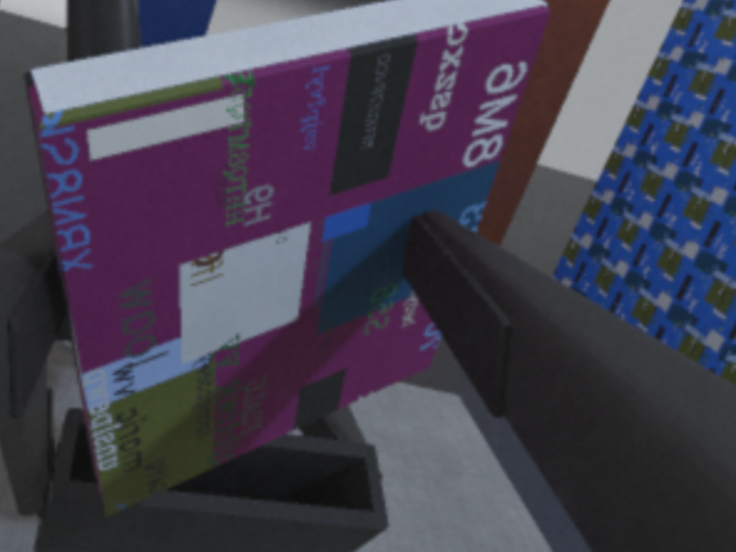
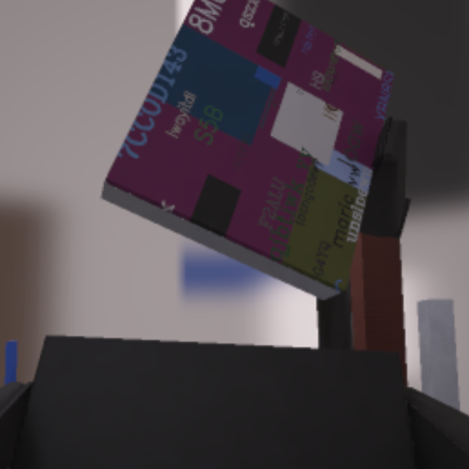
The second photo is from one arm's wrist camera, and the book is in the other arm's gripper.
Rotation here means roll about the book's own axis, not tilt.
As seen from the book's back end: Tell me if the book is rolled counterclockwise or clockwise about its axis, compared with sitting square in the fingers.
Counterclockwise
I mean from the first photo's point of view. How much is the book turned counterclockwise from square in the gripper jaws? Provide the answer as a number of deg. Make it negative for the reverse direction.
+23.2
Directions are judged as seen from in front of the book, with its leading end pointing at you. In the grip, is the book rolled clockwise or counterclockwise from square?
Clockwise
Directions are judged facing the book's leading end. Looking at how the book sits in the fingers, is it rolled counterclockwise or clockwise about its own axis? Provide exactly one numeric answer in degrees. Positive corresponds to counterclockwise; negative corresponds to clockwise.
-23.2
